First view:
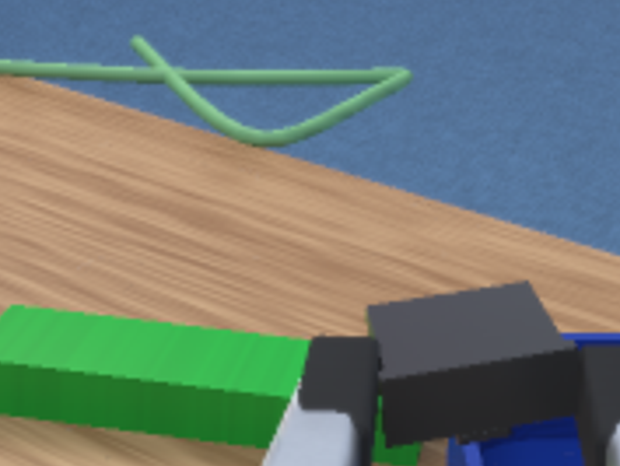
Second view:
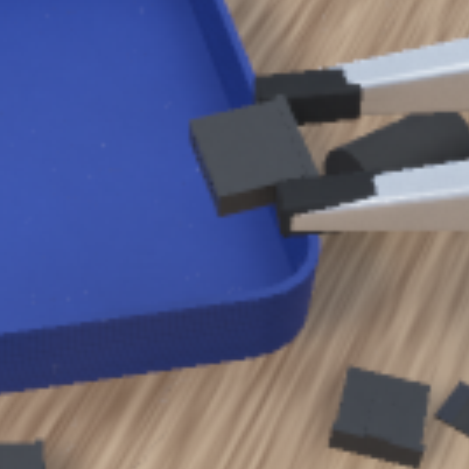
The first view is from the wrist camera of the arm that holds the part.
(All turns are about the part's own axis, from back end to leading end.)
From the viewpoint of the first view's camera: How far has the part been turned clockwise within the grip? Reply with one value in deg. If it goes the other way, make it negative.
-6.8
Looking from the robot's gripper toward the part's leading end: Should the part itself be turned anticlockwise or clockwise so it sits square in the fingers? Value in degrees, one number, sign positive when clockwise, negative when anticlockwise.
6.8
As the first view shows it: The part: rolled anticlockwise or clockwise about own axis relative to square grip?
Anticlockwise
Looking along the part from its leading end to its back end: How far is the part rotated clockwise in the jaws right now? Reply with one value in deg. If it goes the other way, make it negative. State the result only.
6.8
